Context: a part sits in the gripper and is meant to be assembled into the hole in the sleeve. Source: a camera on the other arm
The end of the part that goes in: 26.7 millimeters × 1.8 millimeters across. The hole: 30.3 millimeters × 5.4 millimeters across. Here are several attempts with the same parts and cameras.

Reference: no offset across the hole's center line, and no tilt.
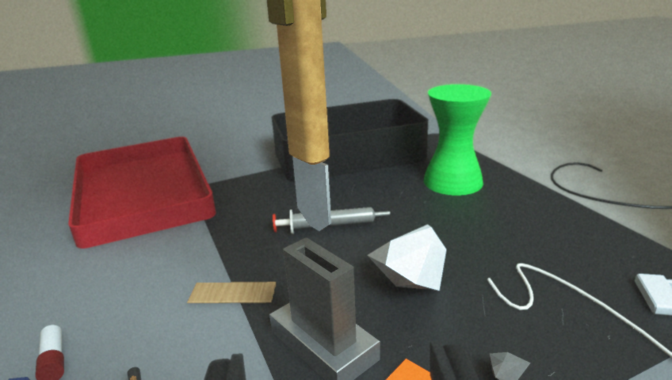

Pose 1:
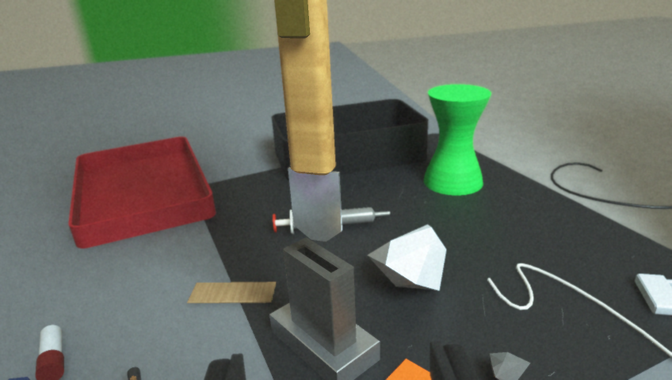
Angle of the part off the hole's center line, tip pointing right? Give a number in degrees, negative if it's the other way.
0

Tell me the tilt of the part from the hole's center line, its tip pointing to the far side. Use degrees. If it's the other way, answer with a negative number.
0

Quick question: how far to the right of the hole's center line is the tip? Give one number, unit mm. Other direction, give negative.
1.6

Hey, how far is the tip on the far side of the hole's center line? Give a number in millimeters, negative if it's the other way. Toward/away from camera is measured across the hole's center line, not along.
-5.9

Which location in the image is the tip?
(318, 240)

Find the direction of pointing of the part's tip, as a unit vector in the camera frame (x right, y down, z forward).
[0.05, 0.89, 0.46]

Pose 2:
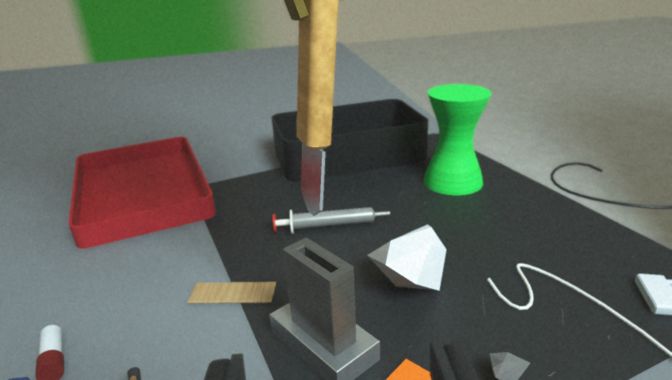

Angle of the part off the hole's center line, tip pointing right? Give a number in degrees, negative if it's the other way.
-6

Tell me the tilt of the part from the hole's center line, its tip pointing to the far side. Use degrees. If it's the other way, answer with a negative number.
-1

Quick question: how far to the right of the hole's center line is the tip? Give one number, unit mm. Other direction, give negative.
-1.5

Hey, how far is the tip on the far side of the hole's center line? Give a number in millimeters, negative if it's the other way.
12.8

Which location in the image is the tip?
(310, 212)

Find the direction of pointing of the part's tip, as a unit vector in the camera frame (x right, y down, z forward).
[-0.05, 0.90, 0.43]

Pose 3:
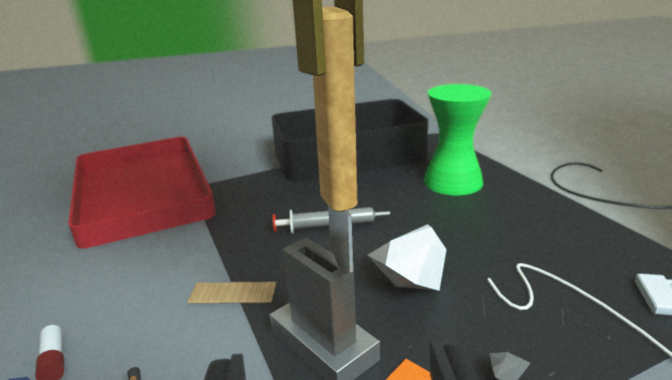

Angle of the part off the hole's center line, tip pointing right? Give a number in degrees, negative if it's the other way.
0

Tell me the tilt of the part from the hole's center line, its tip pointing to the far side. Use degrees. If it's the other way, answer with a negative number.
1

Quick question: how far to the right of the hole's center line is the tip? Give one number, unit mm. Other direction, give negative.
12.9

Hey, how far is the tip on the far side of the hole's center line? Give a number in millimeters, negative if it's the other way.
-15.9

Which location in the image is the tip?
(341, 269)

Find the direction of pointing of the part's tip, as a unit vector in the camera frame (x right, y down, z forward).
[0.04, 0.88, 0.48]
